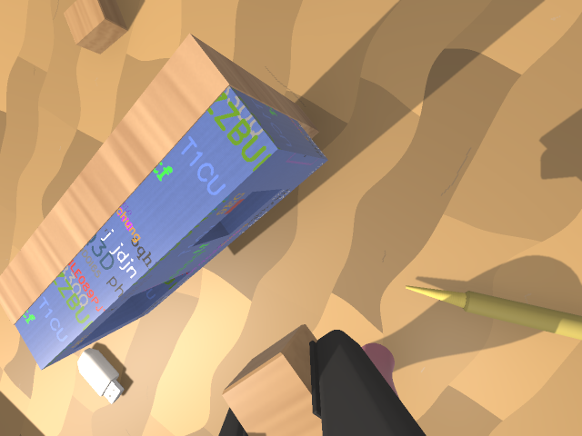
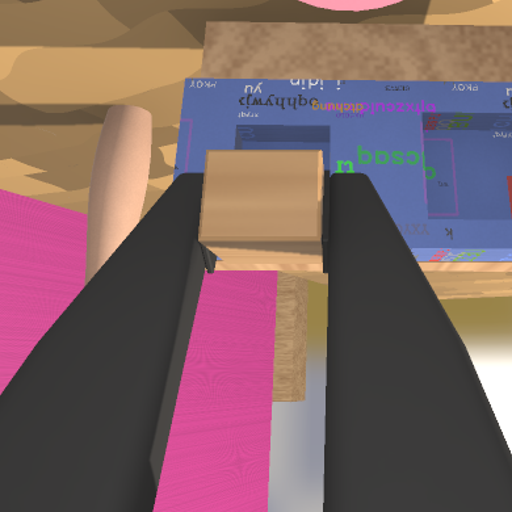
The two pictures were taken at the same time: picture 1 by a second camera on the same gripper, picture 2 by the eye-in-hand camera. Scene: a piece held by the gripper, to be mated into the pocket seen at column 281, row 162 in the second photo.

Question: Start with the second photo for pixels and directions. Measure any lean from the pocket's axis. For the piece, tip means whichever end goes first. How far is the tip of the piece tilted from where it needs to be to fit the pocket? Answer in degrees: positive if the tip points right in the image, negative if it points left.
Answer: +2°
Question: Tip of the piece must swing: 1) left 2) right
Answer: 1
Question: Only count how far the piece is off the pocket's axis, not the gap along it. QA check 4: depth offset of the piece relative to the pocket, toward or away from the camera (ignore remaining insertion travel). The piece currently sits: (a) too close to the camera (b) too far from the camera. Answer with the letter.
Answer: a
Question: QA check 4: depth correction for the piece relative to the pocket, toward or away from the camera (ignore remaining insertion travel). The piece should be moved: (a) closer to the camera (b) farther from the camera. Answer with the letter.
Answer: b
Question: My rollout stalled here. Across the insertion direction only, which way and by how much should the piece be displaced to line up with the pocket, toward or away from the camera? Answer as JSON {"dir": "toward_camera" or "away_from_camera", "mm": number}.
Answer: {"dir": "away_from_camera", "mm": 26.1}
